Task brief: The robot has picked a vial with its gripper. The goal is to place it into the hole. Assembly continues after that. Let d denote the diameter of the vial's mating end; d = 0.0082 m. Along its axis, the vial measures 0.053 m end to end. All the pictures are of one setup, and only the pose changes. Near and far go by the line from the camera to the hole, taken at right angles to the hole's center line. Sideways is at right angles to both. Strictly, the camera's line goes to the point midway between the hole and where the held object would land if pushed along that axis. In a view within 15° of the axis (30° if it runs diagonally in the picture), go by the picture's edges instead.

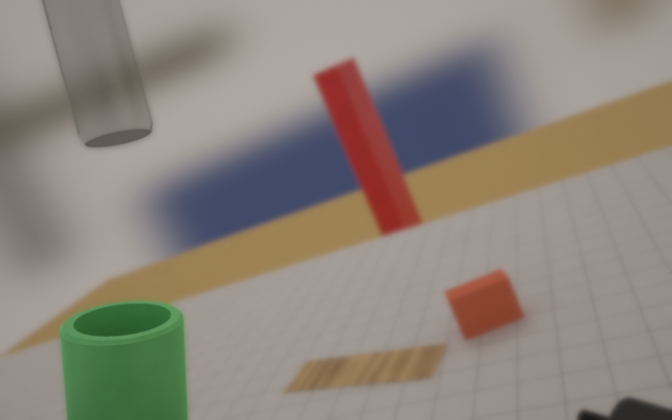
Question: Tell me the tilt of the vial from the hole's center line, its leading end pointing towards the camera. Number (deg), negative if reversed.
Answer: 15.7
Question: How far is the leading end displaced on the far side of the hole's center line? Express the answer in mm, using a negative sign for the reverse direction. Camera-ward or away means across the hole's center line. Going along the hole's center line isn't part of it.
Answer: 5.4
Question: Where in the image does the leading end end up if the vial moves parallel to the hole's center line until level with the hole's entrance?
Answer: [128, 302]

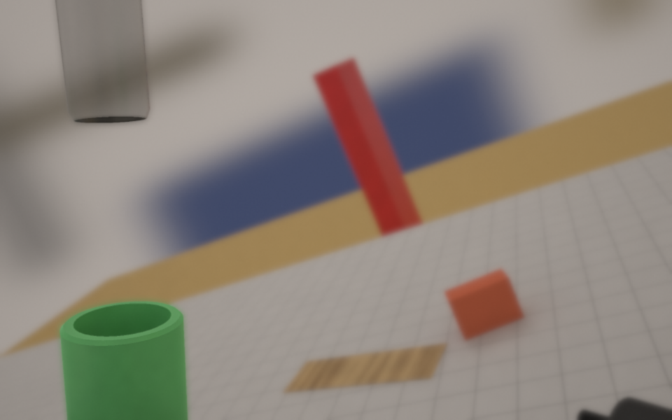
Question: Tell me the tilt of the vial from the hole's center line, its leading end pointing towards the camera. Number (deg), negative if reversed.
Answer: -4.4
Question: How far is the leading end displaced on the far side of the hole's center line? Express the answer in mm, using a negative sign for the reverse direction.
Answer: 1.4
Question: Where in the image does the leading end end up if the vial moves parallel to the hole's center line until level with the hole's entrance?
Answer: [123, 314]

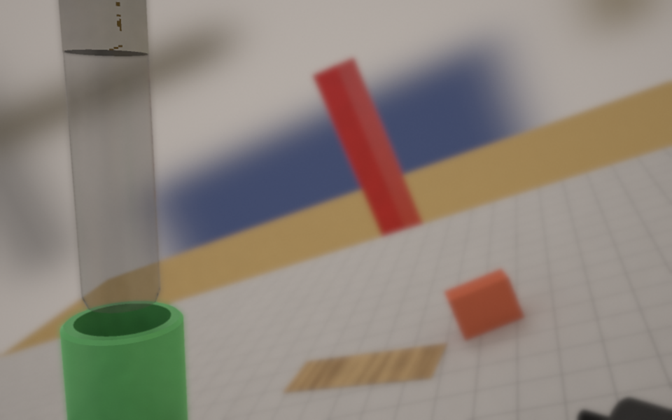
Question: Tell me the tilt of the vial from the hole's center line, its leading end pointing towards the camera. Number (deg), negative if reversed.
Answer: 0.0
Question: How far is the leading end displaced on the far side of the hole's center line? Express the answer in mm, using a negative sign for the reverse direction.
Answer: 0.0
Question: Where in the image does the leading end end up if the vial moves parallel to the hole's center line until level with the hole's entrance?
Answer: [123, 318]

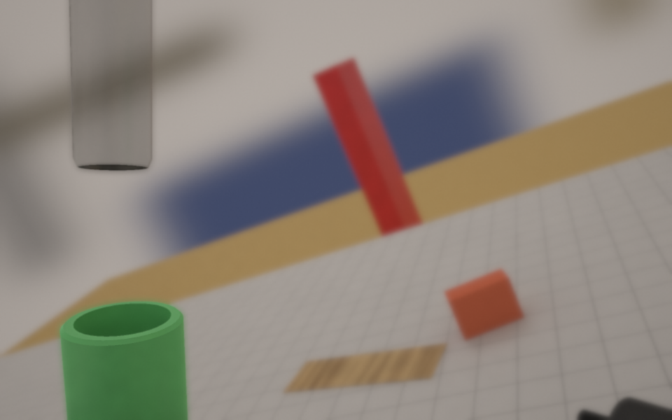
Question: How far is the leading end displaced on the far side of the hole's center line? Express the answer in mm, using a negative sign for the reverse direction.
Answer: 2.6
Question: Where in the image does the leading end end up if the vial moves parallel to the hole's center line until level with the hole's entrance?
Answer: [122, 310]

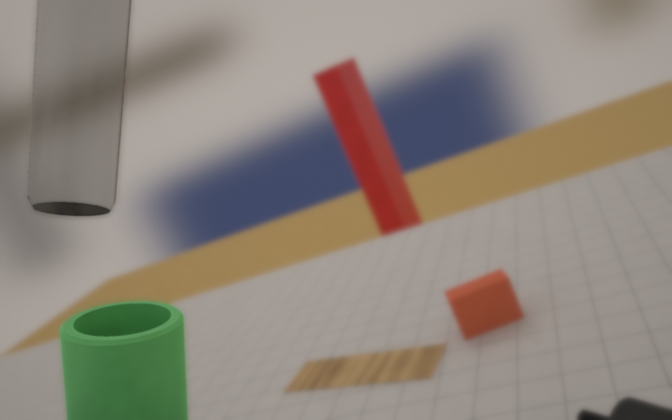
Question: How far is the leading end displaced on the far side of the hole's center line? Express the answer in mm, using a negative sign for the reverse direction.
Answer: -1.9
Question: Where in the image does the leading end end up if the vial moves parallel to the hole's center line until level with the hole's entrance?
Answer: [81, 330]

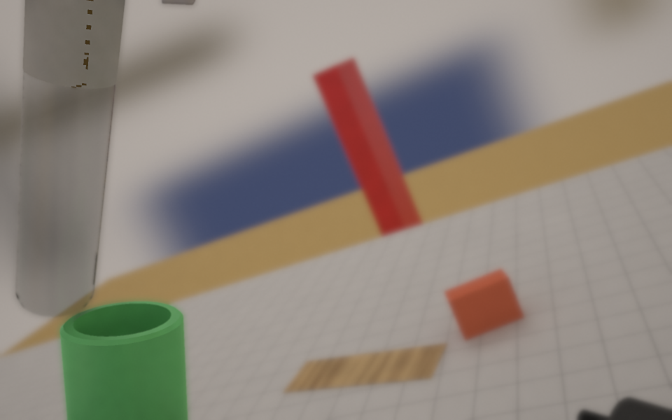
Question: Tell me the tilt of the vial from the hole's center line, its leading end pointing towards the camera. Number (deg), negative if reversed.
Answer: -19.5
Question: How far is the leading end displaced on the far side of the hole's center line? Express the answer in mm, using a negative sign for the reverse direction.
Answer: 6.0
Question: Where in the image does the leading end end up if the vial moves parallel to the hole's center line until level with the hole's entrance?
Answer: [56, 309]
